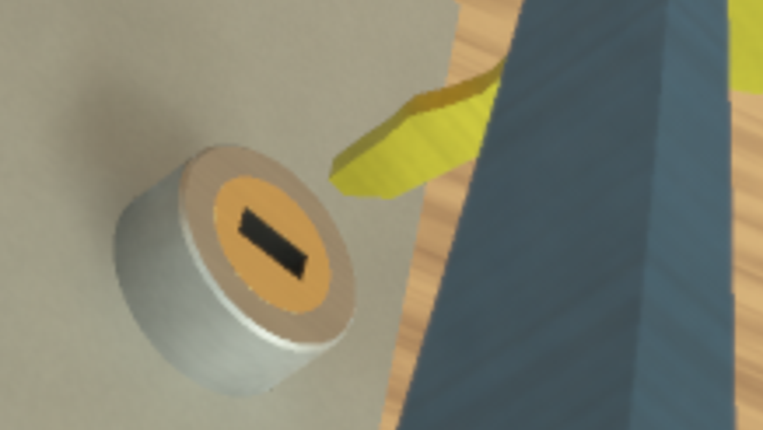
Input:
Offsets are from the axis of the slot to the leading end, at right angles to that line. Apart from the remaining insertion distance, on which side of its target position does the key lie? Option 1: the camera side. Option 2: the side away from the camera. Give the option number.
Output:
1
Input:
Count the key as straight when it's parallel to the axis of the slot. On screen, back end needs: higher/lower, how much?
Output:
Higher, 7°
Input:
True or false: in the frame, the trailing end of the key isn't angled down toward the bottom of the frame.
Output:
False
